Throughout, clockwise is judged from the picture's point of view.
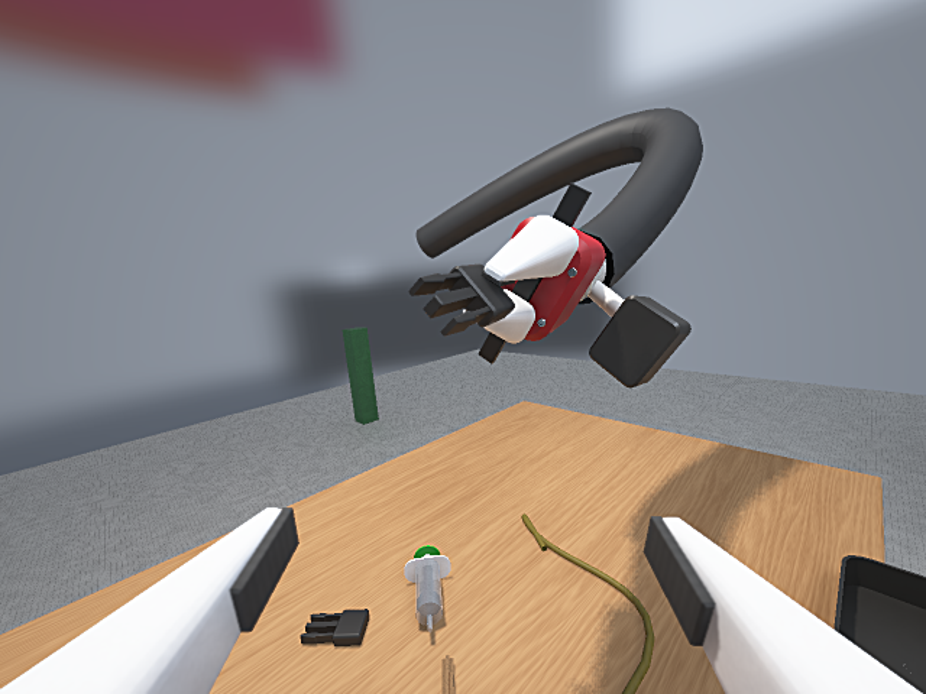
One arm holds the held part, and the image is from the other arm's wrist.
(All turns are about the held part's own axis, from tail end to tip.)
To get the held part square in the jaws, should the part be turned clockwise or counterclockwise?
Counterclockwise
